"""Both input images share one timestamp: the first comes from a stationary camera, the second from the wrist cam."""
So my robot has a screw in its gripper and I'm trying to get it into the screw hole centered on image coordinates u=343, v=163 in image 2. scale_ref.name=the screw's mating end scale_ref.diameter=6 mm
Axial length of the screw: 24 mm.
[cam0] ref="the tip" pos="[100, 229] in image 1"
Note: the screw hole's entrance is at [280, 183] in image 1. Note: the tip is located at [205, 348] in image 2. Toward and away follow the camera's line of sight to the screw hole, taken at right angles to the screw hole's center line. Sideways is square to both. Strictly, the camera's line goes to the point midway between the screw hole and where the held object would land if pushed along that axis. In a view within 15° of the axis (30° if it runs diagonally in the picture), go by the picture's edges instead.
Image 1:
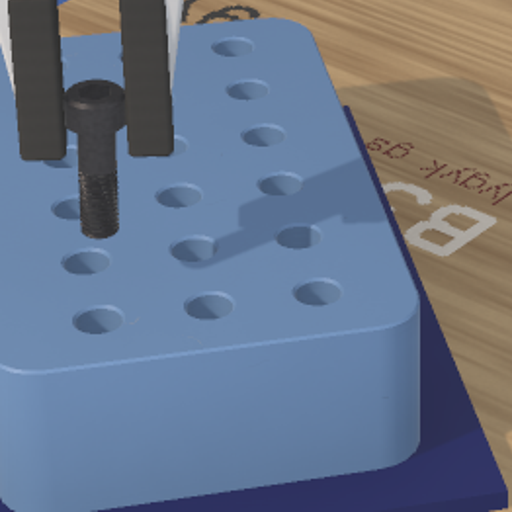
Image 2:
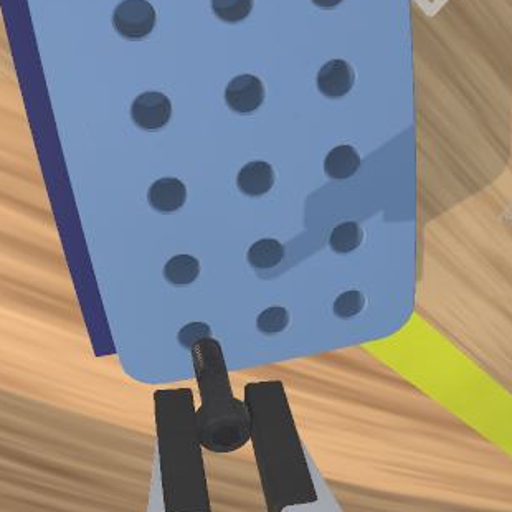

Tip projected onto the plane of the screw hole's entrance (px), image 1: [104, 296]
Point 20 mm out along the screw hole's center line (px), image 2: [378, 210]
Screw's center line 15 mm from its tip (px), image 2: [217, 400]

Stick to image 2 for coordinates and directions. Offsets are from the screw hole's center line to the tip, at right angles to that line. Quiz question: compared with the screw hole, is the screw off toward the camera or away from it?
Away from it
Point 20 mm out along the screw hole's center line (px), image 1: [277, 80]
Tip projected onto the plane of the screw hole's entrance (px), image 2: [198, 312]
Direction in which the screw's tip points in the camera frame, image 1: [-0.06, 0.89, 0.45]
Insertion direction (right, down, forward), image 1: [-0.04, 0.88, 0.47]

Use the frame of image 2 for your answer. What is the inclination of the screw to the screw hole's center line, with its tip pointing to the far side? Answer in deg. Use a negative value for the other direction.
0

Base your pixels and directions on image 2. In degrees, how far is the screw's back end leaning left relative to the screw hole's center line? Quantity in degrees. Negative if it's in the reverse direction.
-1

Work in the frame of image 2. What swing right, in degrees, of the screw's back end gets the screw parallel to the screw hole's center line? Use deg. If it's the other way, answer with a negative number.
-1
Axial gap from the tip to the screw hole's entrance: 12.2 mm
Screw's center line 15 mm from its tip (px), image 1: [96, 145]
